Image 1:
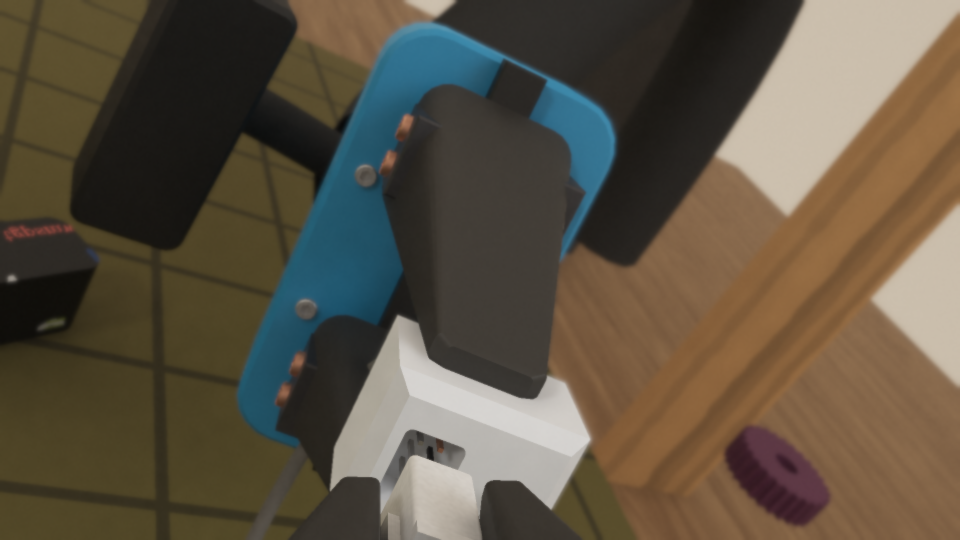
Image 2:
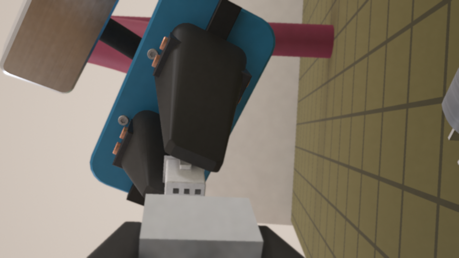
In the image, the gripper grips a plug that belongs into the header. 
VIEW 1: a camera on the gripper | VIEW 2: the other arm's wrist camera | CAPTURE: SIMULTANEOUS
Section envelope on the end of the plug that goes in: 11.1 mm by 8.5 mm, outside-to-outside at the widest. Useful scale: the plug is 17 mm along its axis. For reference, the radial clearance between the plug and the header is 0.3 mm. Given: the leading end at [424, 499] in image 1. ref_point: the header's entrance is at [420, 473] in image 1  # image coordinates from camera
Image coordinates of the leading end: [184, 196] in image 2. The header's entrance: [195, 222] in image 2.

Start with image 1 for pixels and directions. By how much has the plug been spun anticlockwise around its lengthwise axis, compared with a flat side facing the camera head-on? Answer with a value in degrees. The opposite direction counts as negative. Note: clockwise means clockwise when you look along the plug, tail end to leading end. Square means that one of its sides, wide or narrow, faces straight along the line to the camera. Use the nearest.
-29
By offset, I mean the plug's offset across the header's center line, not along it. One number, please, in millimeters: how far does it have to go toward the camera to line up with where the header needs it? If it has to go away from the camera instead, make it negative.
-3.0 mm
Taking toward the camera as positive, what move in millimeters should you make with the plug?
-3.0 mm
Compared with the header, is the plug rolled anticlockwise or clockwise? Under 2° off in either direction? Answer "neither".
neither
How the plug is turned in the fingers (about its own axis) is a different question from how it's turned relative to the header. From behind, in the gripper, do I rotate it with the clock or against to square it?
against
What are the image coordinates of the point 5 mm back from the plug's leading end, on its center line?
[426, 523]
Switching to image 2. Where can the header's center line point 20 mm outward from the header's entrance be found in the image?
[192, 185]
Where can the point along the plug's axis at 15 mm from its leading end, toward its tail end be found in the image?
[183, 172]
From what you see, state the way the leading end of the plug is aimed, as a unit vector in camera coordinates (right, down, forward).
[0.12, 0.33, -0.94]
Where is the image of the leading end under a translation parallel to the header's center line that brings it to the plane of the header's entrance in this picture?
[185, 217]
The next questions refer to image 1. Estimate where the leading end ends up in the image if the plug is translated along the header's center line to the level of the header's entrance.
[420, 454]
